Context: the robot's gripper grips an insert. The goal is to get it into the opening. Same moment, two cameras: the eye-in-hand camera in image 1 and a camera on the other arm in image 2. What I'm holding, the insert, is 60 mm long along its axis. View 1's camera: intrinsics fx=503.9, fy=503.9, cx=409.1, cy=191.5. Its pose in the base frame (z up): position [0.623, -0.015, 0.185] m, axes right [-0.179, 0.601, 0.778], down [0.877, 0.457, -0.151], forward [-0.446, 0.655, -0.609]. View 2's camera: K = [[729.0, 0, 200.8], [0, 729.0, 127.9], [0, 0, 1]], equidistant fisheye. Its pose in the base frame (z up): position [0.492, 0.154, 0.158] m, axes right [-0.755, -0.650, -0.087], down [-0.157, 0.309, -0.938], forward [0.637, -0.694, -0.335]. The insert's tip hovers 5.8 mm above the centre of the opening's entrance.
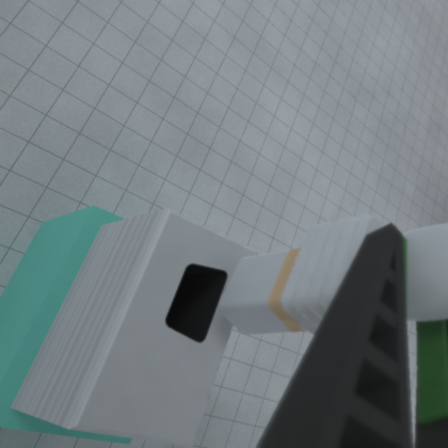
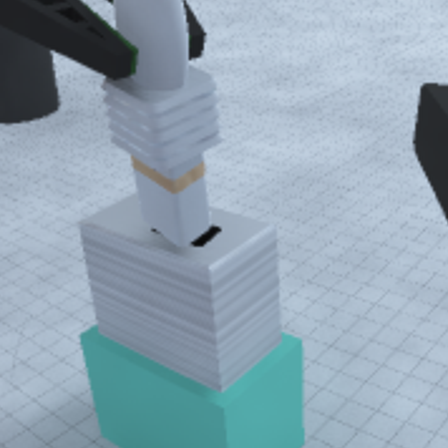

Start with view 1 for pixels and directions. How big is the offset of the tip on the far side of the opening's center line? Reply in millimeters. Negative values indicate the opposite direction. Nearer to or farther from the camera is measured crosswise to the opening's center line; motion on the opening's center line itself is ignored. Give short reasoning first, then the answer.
View 1: tip at (243, 293), opening at (196, 300)
View 2: tip at (177, 224), opening at (188, 230)
Let g be the gap along the axis, d the offset away from view 1's camera, and s the offset downward in view 1
s ≈ -1.1 mm
In view 1 it looks 9.8 mm out along the axis: 0.48 g + 0.88 d + 0.01 s = 9.8
In view 2 it looks 1.6 mm out along the axis: 0.89 g - 0.42 d + 0.19 s = 1.6
Solving: g = 5.8 mm, d = 8.0 mm
Answer: 8.0

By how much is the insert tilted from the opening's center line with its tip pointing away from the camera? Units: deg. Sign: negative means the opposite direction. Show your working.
If it were straight, the insert would be seen about 33° from end-on
It's seen about 43° from end-on
Its rear end leans 43 - 33 = 10° further from the camera, so its tip points nearer to the camera
Answer: -10

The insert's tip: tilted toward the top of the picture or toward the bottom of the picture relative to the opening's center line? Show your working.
Tip at (243, 293)
30 mm back along its center line: (350, 280)
If it were straight, that would be at (334, 288)
The difference has a component of 7.9 px toward the top of the picture
At about 5.19 px/mm, that's 7.9 / 5.19 = 1.5 mm
Its rear end leans asin(1.5 / 30) = 3° that way, so its tip points toward the bottom of the picture
Answer: Down

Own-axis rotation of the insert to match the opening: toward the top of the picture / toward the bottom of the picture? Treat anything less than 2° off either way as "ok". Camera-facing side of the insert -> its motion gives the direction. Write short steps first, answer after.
Across its tip, its midline runs from (229, 324) to (256, 264)
Matched to the opening, that would run from (234, 326) to (252, 261)
So it's rolled about 12° toward the top of the picture
Answer: Down

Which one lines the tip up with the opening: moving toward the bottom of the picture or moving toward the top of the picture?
Down

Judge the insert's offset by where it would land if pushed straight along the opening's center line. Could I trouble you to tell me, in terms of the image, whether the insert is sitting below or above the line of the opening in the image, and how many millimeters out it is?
Above, 1.1 mm
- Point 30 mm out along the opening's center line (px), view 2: (175, 113)
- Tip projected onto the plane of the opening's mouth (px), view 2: (180, 246)
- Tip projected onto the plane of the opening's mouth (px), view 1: (229, 293)
